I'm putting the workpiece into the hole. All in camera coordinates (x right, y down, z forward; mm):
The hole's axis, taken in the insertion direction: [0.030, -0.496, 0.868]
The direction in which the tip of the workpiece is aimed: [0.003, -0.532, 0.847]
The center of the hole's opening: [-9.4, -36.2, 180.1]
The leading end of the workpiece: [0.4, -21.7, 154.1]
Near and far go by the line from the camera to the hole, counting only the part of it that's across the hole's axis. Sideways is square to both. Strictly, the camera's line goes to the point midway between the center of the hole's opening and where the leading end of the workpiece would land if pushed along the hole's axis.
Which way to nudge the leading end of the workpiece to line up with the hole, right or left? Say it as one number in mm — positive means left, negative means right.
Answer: 10.5
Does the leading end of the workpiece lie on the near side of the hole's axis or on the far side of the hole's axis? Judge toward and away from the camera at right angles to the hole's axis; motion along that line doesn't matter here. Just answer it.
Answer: near side
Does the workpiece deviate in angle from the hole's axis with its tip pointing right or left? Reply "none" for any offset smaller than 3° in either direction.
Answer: none
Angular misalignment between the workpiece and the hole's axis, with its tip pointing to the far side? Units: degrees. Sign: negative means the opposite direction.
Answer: -2
